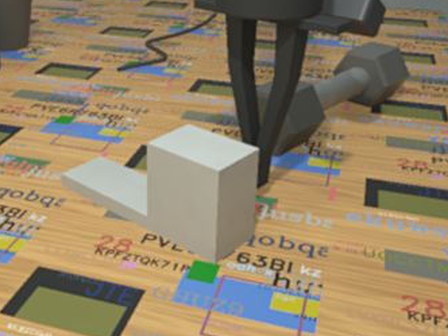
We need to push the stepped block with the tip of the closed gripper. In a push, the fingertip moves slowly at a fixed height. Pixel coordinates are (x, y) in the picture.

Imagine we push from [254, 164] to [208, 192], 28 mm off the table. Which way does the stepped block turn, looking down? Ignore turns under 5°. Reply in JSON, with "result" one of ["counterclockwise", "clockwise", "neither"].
{"result": "clockwise"}
